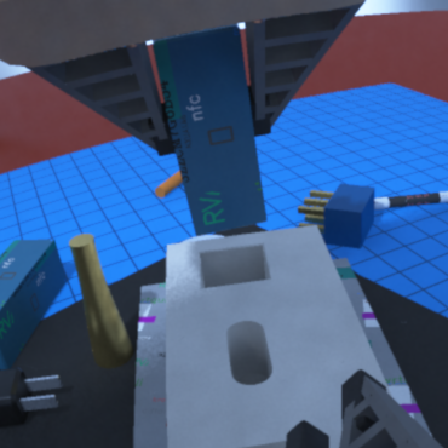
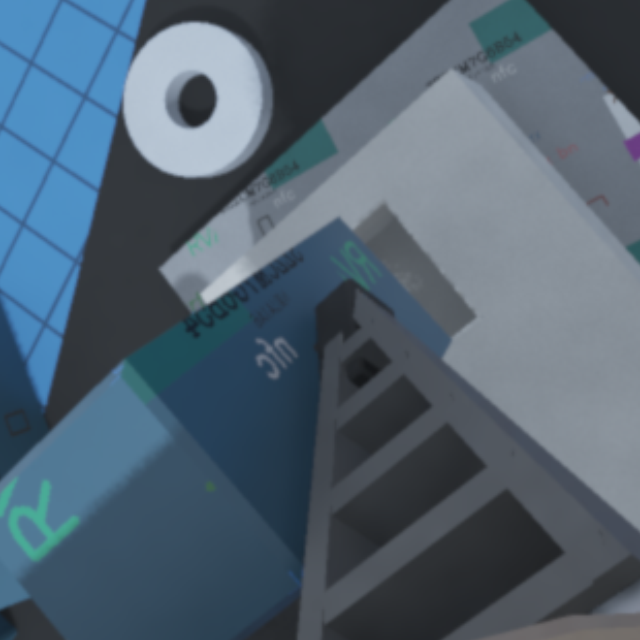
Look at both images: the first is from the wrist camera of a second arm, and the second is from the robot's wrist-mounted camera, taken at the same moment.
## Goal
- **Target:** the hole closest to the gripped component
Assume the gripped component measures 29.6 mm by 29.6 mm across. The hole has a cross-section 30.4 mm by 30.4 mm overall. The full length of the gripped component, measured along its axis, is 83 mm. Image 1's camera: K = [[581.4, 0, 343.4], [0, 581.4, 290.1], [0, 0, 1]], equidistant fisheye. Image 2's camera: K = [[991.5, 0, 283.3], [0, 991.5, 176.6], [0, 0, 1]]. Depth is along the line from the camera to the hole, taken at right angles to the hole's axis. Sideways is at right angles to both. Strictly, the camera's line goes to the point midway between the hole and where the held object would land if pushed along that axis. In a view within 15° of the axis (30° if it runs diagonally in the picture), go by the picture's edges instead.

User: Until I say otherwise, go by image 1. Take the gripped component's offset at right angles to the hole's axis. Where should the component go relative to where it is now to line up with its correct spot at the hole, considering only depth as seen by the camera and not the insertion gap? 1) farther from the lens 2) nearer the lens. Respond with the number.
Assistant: 1
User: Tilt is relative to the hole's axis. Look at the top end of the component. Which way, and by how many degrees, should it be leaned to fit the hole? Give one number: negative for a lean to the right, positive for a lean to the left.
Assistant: -4°
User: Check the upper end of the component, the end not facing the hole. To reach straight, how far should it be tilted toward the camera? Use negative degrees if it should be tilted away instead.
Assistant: -8°
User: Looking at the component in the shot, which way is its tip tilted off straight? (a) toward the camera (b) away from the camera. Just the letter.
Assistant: b
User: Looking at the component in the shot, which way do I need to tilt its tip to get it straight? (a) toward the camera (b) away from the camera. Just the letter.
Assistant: a
